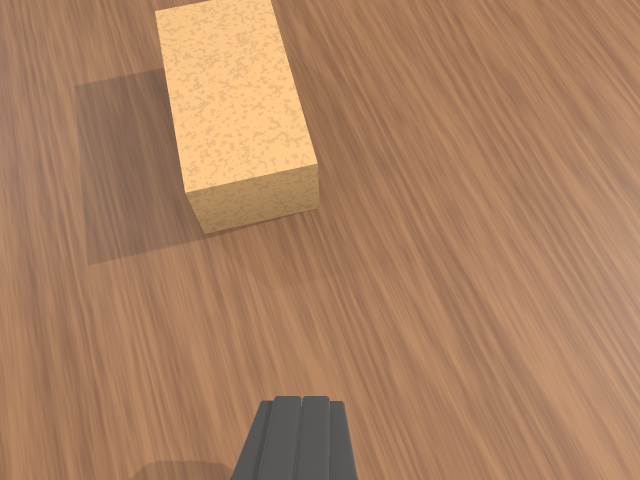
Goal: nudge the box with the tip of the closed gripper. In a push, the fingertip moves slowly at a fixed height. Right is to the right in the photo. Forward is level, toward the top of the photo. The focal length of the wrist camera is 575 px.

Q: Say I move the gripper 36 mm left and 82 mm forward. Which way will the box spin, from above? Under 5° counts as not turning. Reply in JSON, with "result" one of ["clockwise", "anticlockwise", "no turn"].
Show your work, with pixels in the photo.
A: The push goes from (302, 424) to (189, 144).
In the photo, it goes mostly up.
The center of mass is at (236, 108). Projected to the push's height, it's at (232, 92).
The push's line passes left of the center of mass.
Pushing up, left of the center of mass, turns it clockwise.
Answer: {"result": "clockwise"}

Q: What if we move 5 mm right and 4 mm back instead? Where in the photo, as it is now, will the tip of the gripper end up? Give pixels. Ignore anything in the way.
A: (324, 441)
